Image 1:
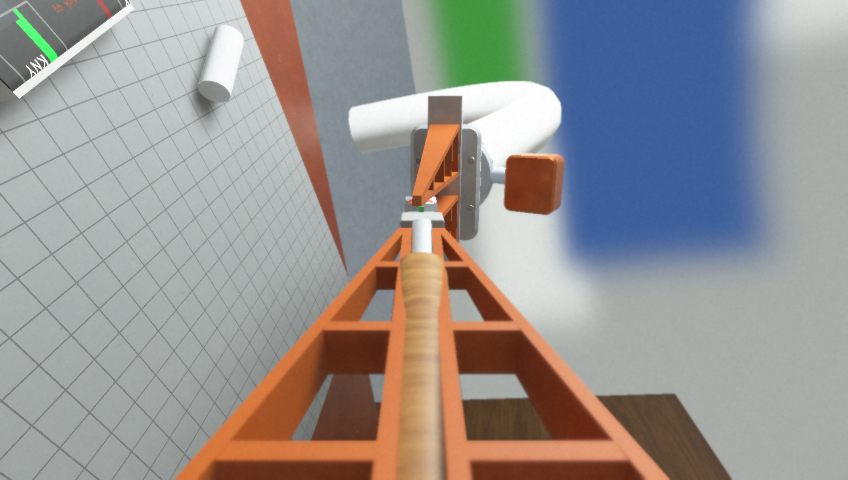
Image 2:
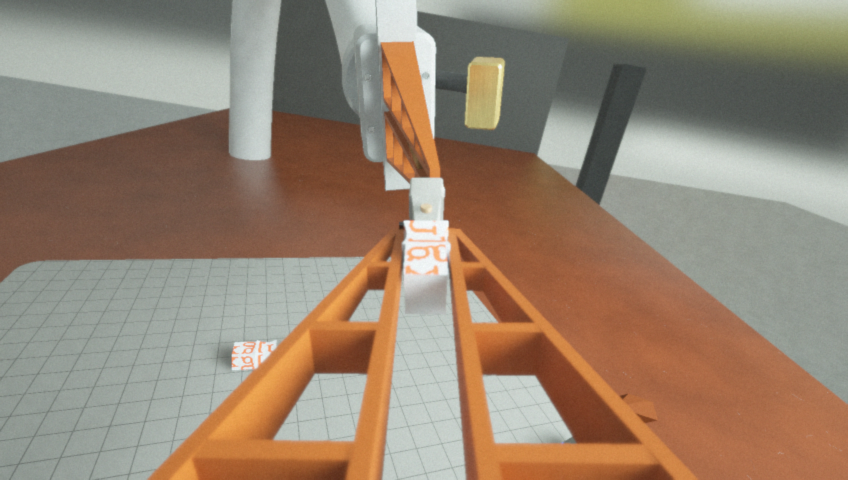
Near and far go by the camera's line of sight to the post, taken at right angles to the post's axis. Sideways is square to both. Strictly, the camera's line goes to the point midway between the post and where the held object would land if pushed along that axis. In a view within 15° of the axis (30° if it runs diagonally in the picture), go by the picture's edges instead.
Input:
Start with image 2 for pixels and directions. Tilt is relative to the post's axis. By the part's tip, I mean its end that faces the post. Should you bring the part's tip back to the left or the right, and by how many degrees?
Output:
The left, 10°

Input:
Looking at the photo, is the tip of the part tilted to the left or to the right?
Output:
To the right.

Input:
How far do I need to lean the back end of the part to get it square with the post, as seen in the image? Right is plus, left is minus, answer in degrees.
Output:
10°

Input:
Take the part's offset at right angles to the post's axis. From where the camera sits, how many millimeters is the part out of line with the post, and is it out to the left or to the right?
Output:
5.9 mm, to the left

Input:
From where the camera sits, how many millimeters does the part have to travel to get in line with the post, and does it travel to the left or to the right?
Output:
5.9 mm, to the right

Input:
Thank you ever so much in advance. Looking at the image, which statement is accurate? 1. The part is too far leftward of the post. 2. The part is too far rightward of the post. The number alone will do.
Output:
1

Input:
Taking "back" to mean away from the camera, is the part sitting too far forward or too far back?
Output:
too far forward

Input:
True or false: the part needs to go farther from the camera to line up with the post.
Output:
True
